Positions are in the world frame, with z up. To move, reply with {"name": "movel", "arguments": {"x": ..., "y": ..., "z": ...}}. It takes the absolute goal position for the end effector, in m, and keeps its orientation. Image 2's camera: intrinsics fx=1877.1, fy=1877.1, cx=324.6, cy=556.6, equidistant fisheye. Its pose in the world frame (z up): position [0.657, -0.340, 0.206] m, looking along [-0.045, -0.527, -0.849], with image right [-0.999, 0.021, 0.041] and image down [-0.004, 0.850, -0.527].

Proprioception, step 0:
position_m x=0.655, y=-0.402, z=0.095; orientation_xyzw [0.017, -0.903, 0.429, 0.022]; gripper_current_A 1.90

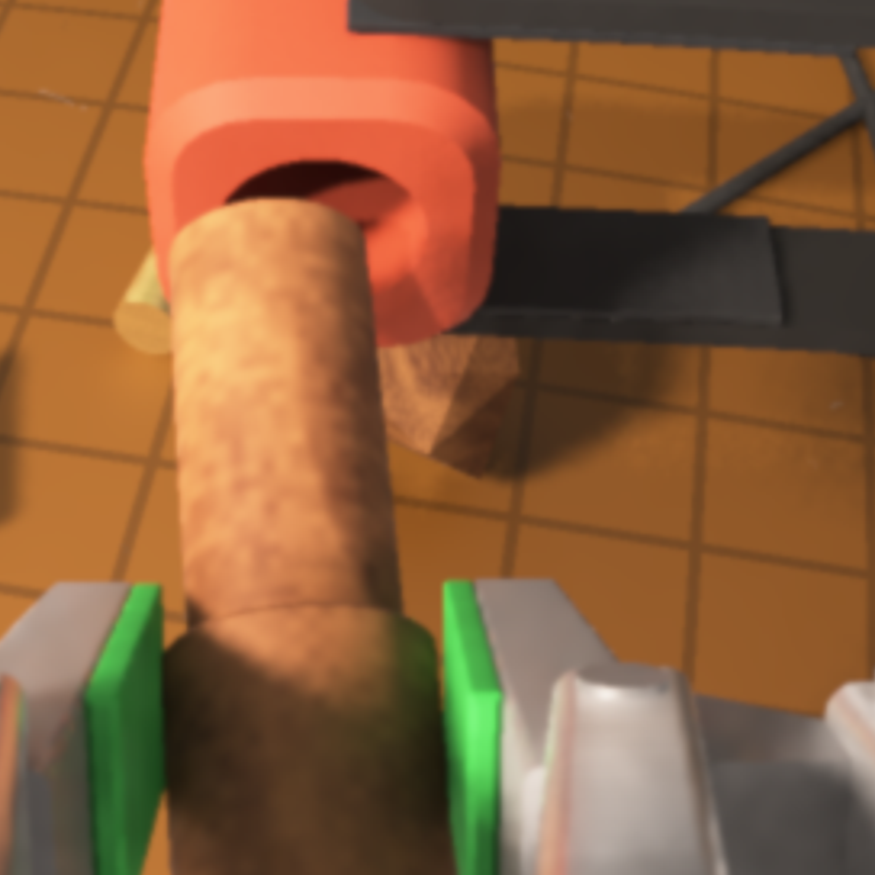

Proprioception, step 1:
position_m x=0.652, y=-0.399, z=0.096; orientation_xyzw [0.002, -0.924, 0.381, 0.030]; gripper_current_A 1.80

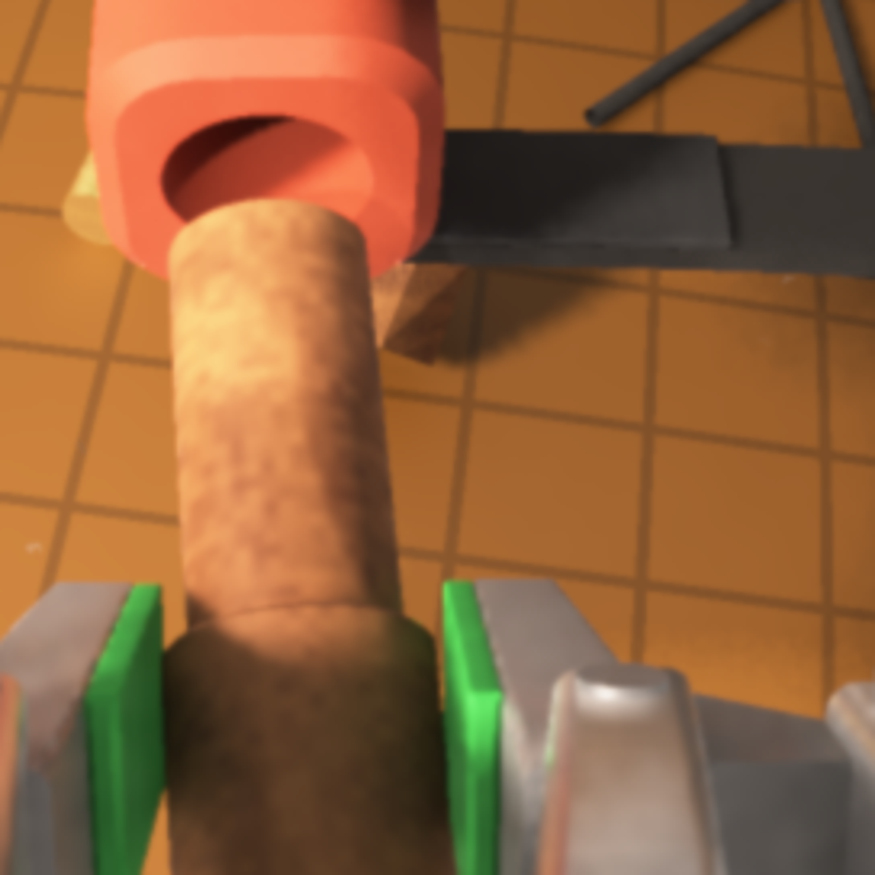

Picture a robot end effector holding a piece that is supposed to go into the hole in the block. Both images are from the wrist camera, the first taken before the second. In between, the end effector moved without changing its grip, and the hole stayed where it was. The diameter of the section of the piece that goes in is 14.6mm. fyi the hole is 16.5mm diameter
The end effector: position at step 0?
x=0.655, y=-0.402, z=0.095

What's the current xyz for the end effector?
x=0.652, y=-0.399, z=0.096

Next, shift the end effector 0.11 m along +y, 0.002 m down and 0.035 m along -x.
{"name": "movel", "arguments": {"x": 0.617, "y": -0.289, "z": 0.094}}
